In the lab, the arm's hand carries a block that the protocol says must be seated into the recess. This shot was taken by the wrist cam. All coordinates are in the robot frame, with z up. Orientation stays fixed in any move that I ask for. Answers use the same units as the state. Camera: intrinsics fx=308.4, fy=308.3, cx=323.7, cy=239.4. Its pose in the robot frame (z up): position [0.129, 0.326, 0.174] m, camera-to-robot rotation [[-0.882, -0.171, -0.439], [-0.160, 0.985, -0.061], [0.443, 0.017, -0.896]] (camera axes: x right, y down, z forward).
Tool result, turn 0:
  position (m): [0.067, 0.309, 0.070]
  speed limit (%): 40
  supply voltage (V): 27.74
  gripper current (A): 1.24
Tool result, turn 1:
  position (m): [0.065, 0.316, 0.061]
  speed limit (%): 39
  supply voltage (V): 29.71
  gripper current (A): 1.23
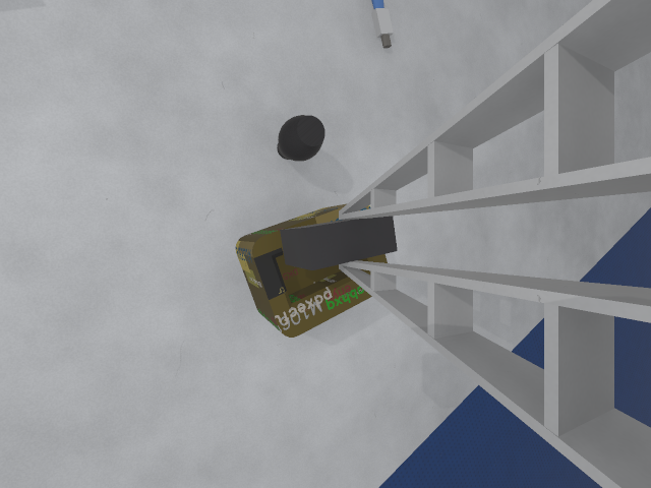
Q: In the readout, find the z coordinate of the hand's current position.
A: 0.061

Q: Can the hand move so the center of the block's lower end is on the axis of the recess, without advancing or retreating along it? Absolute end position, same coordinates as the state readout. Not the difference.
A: [0.059, 0.326, 0.061]

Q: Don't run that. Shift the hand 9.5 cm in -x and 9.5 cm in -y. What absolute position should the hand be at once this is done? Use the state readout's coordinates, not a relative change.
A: [-0.030, 0.221, 0.061]

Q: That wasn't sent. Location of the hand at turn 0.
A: [0.067, 0.309, 0.070]
